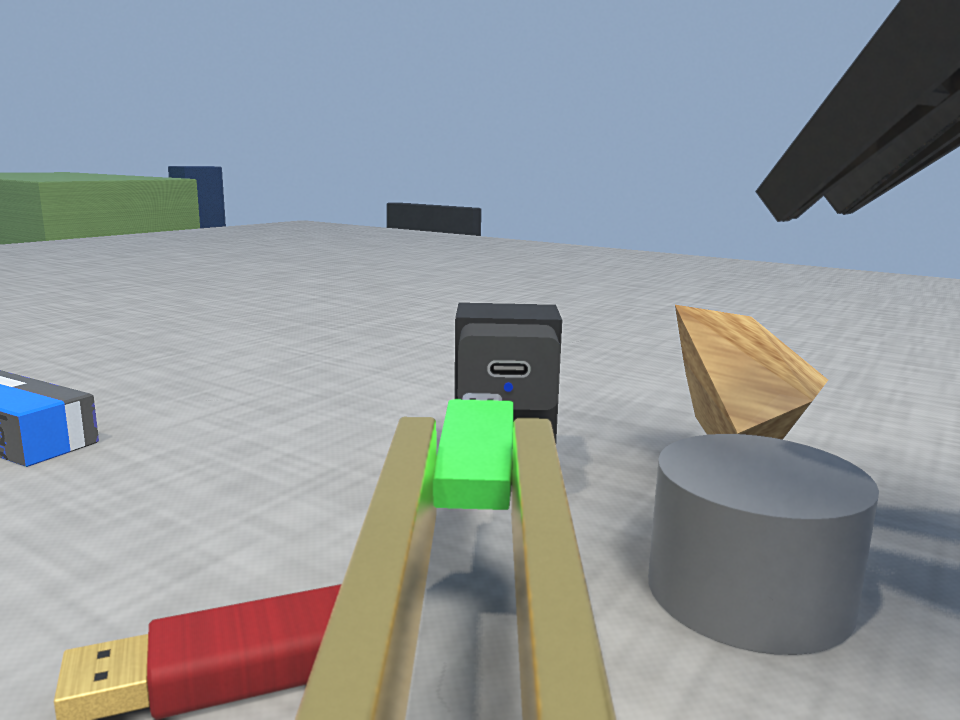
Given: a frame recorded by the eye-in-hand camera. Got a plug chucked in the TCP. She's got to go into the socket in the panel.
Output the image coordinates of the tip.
(482, 398)
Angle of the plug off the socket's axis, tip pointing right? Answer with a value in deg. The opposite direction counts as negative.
2
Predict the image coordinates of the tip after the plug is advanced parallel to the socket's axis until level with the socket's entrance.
(482, 383)
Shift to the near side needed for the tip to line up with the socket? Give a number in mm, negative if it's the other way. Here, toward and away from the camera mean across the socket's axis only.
3.2
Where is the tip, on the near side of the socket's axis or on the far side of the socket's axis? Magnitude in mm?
3.2 mm to the far side
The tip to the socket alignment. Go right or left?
right
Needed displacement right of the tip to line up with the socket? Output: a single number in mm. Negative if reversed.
5.9
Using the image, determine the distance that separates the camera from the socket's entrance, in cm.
16.8 cm
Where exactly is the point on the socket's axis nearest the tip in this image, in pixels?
(510, 383)
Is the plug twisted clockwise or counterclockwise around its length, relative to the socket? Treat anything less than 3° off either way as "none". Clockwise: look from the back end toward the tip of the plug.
none
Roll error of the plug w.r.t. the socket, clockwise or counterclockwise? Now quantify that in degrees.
1° counterclockwise
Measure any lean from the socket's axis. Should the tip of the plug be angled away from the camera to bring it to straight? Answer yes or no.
yes
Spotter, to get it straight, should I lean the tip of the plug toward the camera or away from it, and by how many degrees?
Away from the camera, 6°
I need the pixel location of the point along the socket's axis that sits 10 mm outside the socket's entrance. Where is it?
(510, 382)
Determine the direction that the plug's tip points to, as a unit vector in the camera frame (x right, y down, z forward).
[0.05, -0.35, 0.93]
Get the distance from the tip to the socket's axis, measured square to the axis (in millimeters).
6.8
